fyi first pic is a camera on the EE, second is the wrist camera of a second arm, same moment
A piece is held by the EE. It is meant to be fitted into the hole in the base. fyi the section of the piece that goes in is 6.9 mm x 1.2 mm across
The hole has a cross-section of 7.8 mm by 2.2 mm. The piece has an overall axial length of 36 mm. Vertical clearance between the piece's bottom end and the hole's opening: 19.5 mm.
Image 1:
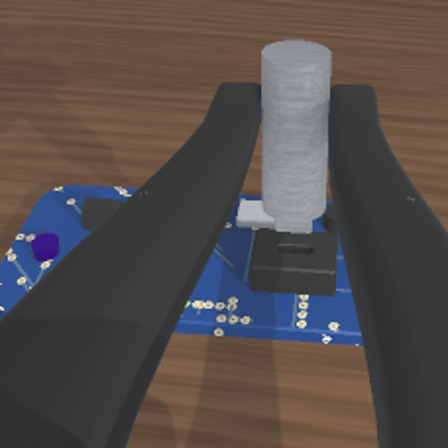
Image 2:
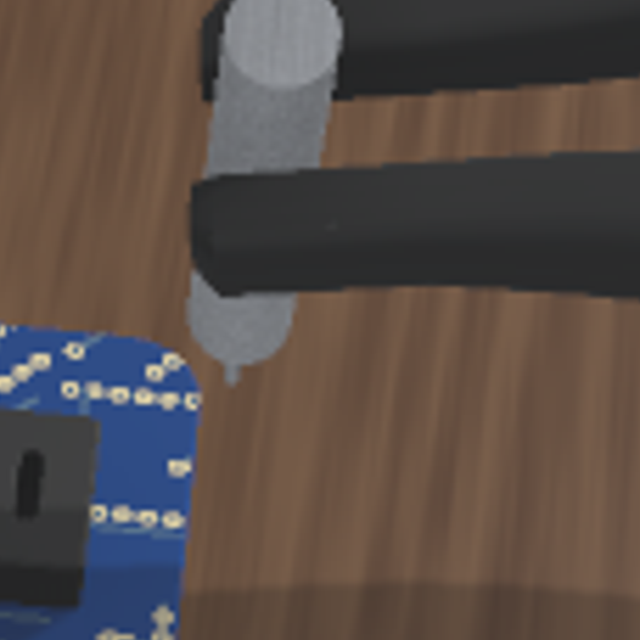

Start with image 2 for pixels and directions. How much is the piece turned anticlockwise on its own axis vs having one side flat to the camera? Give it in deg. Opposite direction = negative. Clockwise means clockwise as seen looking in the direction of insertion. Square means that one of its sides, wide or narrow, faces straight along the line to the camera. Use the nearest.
2.7
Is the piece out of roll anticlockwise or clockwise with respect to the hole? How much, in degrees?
0.0°
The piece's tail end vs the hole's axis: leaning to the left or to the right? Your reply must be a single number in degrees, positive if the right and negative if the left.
0.1
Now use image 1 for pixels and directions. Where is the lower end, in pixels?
(293, 230)
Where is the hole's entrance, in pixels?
(295, 248)
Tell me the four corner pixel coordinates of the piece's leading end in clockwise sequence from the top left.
(275, 226), (312, 229), (311, 233), (274, 231)
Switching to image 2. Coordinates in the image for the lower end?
(233, 355)
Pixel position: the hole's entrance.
(27, 484)
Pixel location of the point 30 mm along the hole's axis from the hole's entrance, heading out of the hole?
(40, 258)
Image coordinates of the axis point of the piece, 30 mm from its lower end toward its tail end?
(273, 95)
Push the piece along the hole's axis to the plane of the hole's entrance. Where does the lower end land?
(212, 495)
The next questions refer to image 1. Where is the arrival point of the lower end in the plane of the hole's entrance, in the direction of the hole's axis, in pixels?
(292, 311)
